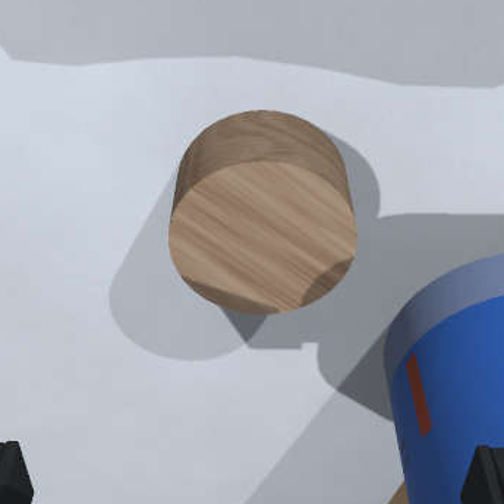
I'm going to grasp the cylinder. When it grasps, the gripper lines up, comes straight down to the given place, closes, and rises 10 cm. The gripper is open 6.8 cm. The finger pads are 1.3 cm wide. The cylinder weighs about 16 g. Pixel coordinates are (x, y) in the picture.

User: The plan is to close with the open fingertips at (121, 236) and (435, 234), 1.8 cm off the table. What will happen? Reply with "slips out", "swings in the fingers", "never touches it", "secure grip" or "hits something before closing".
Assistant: secure grip
